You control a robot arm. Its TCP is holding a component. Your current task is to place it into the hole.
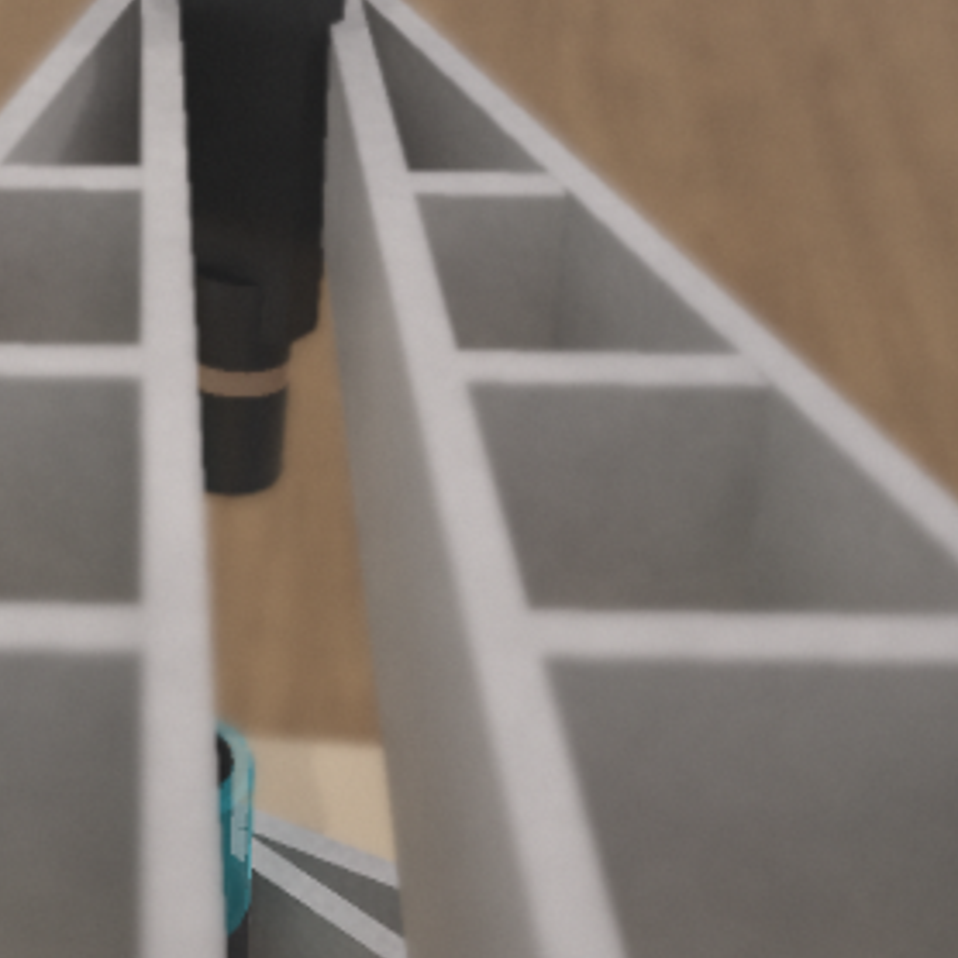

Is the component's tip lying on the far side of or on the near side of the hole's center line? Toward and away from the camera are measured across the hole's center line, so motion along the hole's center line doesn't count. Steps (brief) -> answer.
Tip at (225, 470), hole at (178, 758)
Gap along the axis ≈ 22.9 mm
Pushed straight in, it lands at (214, 808)
Its miss has a component of 48.3 px to the near side
Scale that way ≈ 12.91 px/mm
Offset = 48.3 / 12.91 = 3.7 mm
Final answer: Near side

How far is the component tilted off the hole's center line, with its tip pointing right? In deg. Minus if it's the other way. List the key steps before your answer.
Tip at (225, 470)
20 mm back along its center line: (252, 115)
If it were straight, that would be at (236, 139)
The difference has a component of 15.6 px right
At about 19.41 px/mm, that's 15.6 / 19.41 = 0.8 mm
Its rear end leans asin(0.8 / 20) = 2° that way, so its tip points left
Final answer: -2

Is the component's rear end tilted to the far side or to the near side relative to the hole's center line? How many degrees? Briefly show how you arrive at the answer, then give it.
Tip at (225, 470)
20 mm back along its center line: (252, 115)
If it were straight, that would be at (236, 139)
The difference has a component of 28.9 px to the far side
At about 9.27 px/mm, that's 28.9 / 9.27 = 3.1 mm
Its rear end leans asin(3.1 / 20) = 9° that way, so its tip points to the near side
Final answer: Far side, 9 degrees

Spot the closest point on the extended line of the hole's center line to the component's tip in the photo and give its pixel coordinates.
(187, 426)

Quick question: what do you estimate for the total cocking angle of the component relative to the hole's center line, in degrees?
9 degrees

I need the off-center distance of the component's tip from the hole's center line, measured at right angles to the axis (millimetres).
4.3 mm
